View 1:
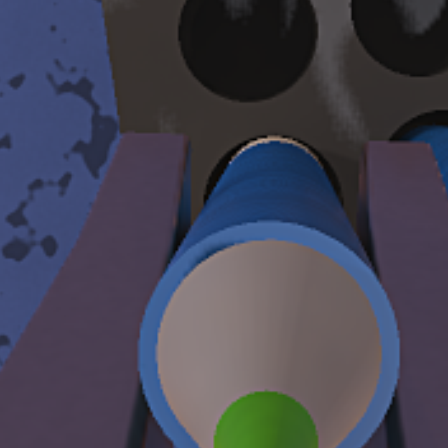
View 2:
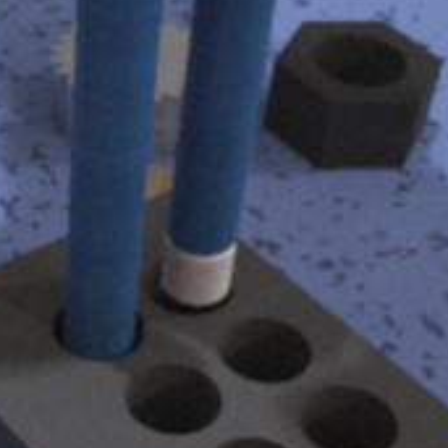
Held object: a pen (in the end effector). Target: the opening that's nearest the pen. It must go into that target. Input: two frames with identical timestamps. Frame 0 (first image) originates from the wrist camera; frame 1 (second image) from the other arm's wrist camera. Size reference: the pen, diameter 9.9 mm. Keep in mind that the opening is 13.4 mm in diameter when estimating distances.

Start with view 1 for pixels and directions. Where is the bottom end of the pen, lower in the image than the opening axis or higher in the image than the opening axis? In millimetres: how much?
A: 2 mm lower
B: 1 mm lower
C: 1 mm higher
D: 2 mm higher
D
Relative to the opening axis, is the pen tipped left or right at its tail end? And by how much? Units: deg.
0 degrees
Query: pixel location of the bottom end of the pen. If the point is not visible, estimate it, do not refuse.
(274, 188)
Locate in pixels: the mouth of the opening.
(273, 205)
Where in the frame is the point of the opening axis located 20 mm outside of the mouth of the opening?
(273, 227)
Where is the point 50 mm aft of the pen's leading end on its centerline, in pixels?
(272, 251)
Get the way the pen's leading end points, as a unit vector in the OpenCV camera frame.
[0.00, 0.02, 1.00]
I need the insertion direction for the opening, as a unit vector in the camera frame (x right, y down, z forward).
[-0.01, 0.02, 1.00]
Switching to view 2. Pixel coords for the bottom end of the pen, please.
(194, 287)
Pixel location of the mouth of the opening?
(188, 284)
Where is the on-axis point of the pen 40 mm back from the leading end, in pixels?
(228, 43)
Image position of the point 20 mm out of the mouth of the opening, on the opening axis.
(203, 174)
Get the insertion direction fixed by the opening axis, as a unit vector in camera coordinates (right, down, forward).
[-0.04, 0.69, 0.72]
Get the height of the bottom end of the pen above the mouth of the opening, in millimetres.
1 mm
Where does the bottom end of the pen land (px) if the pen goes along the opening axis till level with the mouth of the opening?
(193, 291)
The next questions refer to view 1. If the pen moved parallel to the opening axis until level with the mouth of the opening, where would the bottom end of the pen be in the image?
(274, 188)
